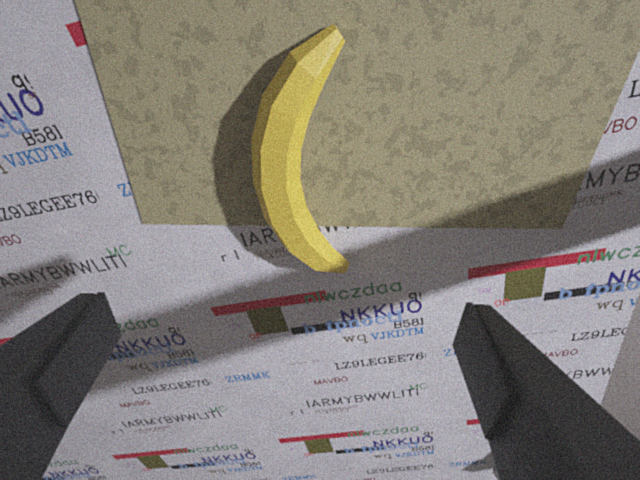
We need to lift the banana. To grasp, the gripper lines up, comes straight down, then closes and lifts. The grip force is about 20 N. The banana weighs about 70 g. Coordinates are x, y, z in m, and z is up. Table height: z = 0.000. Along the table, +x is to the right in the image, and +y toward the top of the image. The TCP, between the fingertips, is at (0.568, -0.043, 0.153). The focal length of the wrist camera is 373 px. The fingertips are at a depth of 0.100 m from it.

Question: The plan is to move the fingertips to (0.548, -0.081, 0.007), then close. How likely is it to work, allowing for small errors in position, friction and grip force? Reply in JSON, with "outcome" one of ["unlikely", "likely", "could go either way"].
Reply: {"outcome": "likely"}

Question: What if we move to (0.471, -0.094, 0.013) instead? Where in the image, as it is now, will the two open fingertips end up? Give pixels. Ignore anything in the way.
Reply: (92, 213) and (232, 217)

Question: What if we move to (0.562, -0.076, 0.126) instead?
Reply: (160, 322) and (403, 329)

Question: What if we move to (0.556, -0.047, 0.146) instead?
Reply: (89, 304) and (408, 313)
